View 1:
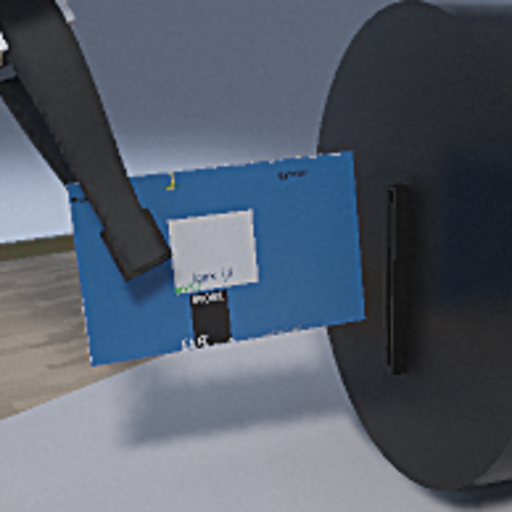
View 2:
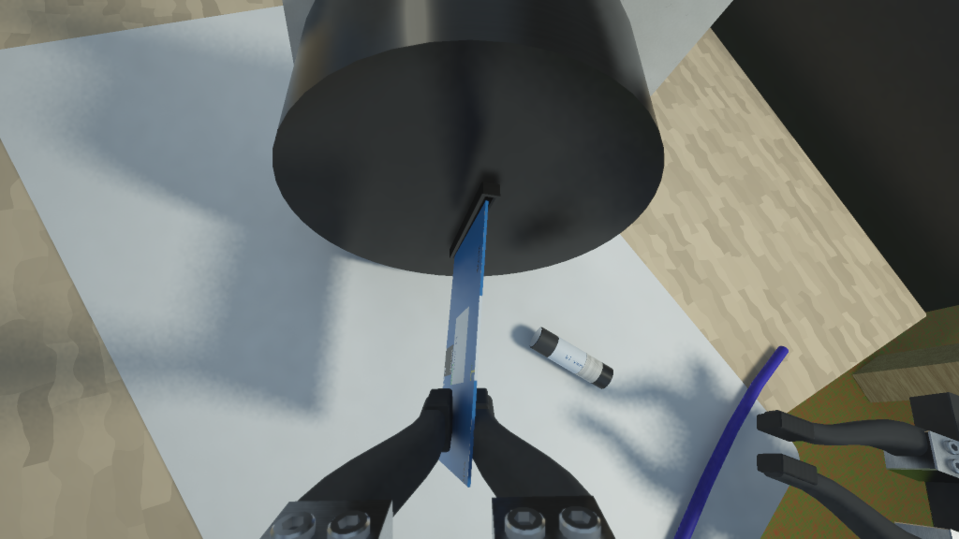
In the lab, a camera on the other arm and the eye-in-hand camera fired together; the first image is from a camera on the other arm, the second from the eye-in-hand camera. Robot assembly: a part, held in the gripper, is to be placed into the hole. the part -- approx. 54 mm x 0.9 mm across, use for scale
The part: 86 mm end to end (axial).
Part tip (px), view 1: [358, 236]
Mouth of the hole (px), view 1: [388, 280]
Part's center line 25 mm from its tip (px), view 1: [282, 247]
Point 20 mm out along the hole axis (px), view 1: [329, 286]
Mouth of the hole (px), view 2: [471, 232]
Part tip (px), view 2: [468, 232]
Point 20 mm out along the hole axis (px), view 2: [471, 273]
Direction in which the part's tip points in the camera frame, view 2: [0.06, -0.94, 0.34]
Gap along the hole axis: 8.2 mm
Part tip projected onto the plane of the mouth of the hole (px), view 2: [468, 215]
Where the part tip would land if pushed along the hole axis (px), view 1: [382, 234]
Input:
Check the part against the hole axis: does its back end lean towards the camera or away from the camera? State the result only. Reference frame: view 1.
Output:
Away
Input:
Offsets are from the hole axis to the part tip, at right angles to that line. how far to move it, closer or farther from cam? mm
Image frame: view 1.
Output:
closer, 1.4 mm
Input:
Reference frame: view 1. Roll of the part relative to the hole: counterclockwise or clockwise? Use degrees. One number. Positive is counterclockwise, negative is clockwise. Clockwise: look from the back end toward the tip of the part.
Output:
1
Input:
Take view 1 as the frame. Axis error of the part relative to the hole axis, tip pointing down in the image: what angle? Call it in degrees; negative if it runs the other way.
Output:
-4
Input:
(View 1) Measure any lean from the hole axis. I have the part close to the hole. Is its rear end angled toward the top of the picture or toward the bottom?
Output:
Bottom
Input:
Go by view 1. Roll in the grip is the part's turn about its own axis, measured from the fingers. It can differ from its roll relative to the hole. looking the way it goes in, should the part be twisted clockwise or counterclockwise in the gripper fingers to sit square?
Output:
counterclockwise
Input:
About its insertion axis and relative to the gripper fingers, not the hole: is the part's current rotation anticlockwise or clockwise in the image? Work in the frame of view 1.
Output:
clockwise
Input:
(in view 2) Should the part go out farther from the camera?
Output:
Yes
